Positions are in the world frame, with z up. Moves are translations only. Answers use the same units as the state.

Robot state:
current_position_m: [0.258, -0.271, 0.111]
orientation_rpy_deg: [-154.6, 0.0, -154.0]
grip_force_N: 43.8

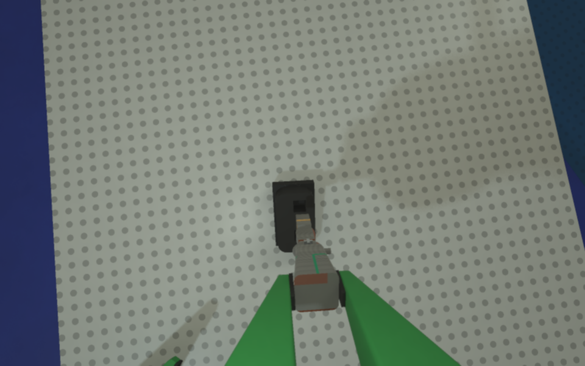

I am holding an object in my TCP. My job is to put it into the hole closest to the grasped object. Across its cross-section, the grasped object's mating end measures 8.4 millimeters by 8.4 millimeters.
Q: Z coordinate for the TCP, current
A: 0.111
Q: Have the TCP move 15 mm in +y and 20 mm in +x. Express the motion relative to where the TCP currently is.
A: [0.020, 0.015, 0.000]
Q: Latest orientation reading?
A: [-154.6, 0.0, -154.0]
